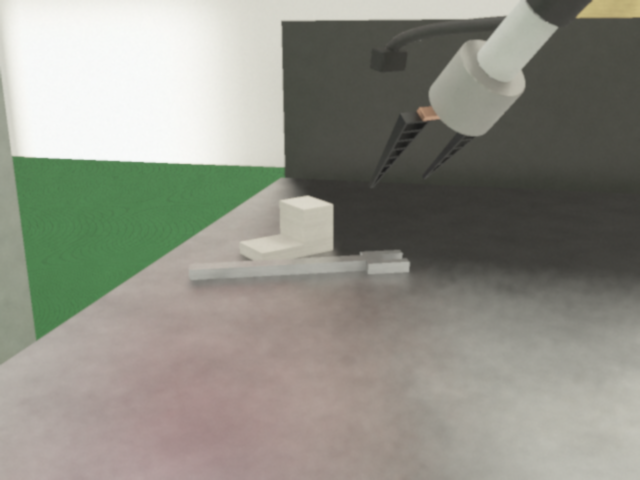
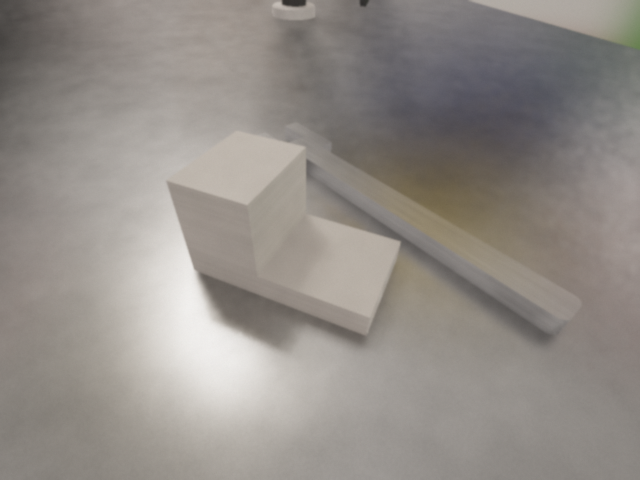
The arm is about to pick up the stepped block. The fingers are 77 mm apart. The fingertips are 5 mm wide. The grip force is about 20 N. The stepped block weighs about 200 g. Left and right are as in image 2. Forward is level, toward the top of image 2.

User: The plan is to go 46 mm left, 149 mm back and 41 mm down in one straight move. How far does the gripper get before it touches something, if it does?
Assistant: All the way
